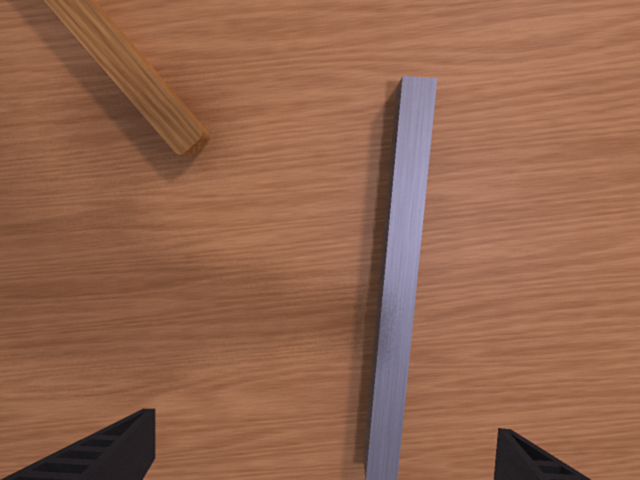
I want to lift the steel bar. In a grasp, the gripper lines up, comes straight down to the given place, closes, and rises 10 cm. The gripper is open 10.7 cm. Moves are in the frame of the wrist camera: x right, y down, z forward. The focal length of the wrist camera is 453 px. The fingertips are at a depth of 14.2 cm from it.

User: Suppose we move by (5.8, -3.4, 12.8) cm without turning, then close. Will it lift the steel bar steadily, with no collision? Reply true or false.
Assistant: true

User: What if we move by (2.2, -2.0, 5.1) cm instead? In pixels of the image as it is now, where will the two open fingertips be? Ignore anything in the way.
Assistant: (250, 337) and (501, 350)
